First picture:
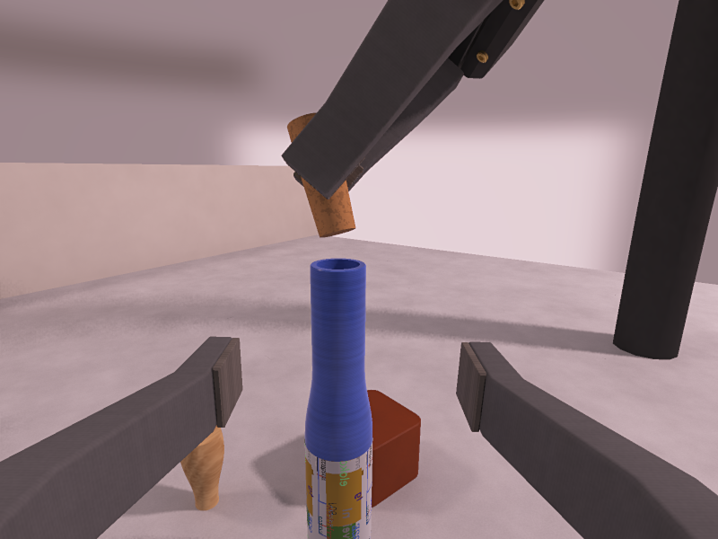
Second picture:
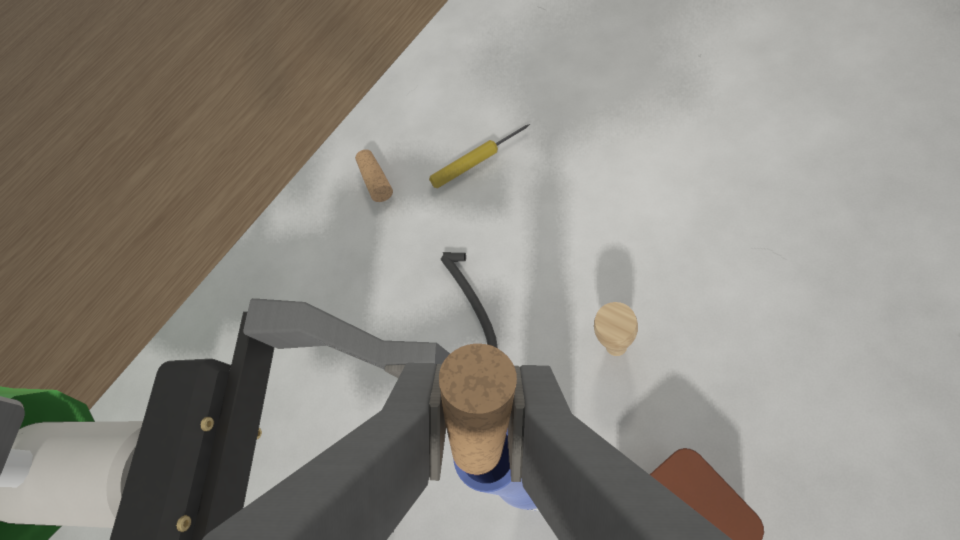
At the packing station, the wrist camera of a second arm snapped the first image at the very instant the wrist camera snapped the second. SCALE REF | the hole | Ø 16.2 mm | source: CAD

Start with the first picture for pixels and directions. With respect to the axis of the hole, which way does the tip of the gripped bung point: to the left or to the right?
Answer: Right
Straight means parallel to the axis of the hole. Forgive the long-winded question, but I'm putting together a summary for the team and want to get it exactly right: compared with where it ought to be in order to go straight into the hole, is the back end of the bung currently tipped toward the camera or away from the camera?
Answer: Away
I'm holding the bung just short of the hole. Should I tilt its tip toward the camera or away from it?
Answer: Away from the camera.
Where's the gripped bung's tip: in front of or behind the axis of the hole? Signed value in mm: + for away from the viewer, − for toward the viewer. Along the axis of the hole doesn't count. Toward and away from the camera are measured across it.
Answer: -0.1
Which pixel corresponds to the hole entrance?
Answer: (338, 264)
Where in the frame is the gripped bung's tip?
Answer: (337, 232)
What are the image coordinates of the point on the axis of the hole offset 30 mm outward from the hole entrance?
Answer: (337, 181)
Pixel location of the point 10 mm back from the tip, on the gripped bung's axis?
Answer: (330, 206)
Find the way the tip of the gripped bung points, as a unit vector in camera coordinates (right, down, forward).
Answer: [0.25, 0.97, 0.01]
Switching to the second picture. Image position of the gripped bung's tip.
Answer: (476, 449)
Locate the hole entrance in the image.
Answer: (486, 454)
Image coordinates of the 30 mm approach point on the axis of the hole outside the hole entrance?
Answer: (458, 440)
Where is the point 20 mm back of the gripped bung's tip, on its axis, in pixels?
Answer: (477, 418)
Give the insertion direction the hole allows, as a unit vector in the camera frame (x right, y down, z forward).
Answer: [0.22, 0.41, 0.88]
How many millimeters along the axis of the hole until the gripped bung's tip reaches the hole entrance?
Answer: 11.7 mm
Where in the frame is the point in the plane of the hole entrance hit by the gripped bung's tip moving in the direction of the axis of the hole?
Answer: (486, 453)
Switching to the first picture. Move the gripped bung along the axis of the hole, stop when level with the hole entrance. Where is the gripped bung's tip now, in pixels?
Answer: (337, 264)
